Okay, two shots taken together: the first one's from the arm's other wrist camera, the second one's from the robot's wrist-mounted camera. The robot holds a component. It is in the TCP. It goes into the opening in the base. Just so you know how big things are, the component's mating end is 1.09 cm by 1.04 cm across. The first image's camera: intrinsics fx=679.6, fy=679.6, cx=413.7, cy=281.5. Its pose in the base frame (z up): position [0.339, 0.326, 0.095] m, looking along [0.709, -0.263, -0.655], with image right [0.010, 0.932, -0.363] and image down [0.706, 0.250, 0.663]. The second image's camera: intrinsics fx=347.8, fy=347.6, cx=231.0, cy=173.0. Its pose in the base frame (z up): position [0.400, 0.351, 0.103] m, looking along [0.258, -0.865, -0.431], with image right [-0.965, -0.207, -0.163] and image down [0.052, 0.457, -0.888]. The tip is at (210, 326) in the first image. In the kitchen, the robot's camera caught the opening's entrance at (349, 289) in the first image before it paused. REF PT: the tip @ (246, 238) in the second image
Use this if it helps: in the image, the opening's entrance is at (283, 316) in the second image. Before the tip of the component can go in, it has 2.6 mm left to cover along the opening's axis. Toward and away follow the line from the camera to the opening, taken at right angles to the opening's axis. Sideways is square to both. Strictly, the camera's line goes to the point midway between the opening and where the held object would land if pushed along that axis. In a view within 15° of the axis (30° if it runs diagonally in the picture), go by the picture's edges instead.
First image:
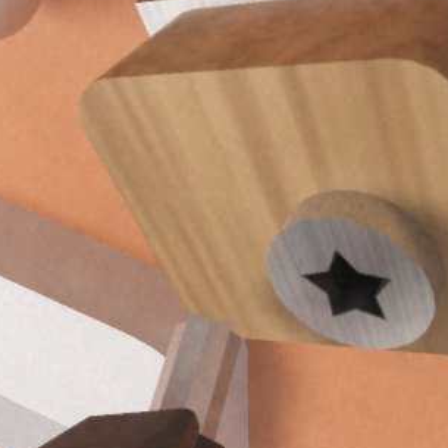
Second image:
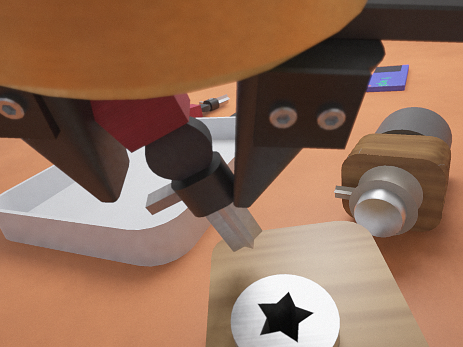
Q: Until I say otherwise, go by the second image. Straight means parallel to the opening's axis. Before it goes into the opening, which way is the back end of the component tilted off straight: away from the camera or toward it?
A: The back end is tilted 3° toward the camera.

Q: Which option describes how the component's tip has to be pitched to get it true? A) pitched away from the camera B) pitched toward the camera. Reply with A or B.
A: B
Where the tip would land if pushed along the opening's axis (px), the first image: (217, 315)
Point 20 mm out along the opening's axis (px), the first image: (295, 395)
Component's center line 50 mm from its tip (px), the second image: (148, 107)
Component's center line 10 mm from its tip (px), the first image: (193, 383)

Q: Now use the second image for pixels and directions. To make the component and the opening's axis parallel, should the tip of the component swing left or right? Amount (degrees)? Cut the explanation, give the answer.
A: Left, 19°

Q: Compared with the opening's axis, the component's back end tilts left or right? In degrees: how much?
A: Left, 19°
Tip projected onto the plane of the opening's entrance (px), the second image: (247, 244)

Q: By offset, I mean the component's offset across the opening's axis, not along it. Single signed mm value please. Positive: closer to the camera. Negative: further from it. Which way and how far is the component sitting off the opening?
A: -27

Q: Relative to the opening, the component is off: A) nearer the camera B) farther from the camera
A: B
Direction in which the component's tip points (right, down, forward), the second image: [0.48, 0.71, 0.51]
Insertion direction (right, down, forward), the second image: [0.16, 0.84, 0.51]
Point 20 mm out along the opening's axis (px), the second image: (275, 257)

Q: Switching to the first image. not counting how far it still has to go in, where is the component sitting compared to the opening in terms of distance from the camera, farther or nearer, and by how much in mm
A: farther, 23 mm
